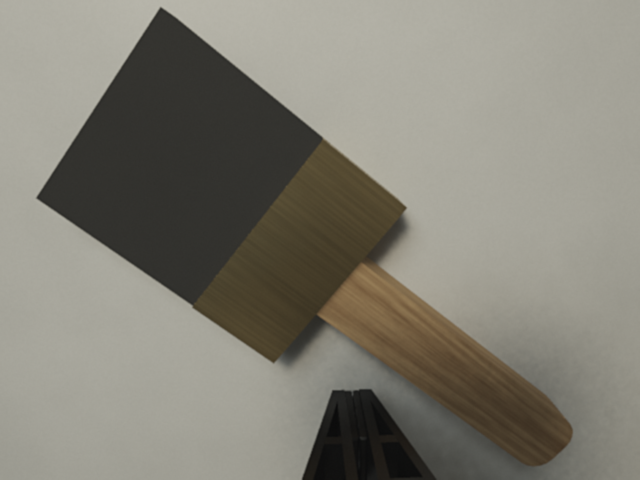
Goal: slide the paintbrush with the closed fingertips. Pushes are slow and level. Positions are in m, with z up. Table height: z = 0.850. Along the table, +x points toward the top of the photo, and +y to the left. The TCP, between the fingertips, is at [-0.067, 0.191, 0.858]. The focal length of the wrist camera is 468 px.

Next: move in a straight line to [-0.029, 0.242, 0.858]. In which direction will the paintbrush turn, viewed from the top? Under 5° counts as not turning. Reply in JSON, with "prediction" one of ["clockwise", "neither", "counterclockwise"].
{"prediction": "clockwise"}
